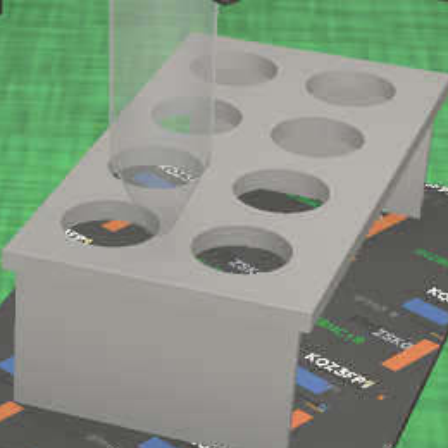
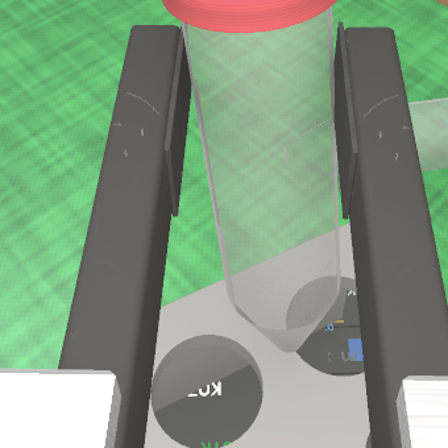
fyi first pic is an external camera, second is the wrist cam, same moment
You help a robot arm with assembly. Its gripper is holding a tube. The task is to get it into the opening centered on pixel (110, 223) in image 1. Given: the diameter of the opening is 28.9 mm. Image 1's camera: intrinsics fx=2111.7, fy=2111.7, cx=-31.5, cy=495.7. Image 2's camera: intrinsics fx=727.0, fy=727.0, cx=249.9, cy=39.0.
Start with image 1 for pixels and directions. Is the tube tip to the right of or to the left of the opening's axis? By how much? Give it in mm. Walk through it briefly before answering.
Lower end at (158, 228), opening at (110, 223)
Gap along the axis ≈ 2.0 mm
Pushed straight in, it lands at (158, 234)
Its miss has a component of 48.6 px right
Scale that way ≈ 3.49 px/mm
Offset = 48.6 / 3.49 = 13.9 mm
=> 13.9 mm right
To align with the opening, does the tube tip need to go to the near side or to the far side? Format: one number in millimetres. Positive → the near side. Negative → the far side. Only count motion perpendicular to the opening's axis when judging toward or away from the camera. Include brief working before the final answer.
Image 1: lower end at (158, 228), opening at (110, 223)
Image 2: lower end at (289, 340), opening at (338, 323)
Let g be the gap along the axis, d the offset away from image 1's camera, and s the offset to the right in image 1
s ≈ 13.9 mm
In image 1 it looks -0.9 mm out along the axis: 0.88 g + 0.47 d - 0.01 s = -0.9
In image 2 it looks -12.1 mm across the axis (right is positive): 0.85 d - 0.53 s = -12.1
Solving: g = 2.1 mm, d = -5.6 mm
=> -5.6
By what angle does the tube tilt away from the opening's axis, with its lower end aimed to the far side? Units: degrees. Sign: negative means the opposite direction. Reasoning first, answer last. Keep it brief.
Lower end at (158, 228)
50 mm back along its center line: (162, 78)
If it were straight, that would be at (168, 64)
The difference has a component of 11.9 px to the near side
At about 1.52 px/mm, that's 11.9 / 1.52 = 7.8 mm
Its upper end leans asin(7.8 / 50) = 9° that way, so its lower end points to the far side
=> 9
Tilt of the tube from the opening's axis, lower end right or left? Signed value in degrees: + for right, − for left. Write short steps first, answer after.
Lower end at (158, 228)
50 mm back along its center line: (162, 78)
If it were straight, that would be at (168, 64)
The difference has a component of 6.2 px left
At about 3.71 px/mm, that's 6.2 / 3.71 = 1.7 mm
Its upper end leans asin(1.7 / 50) = 2° that way, so its lower end points right
=> 2
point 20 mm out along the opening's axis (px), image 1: (113, 160)
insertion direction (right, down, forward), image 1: [0.00, 0.82, 0.58]
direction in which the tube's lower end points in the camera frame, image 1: [0.05, 0.72, 0.69]
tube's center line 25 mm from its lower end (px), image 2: (283, 280)
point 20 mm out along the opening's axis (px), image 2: (344, 285)
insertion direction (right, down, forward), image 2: [0.00, 0.75, 0.67]
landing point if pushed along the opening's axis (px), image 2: (288, 344)
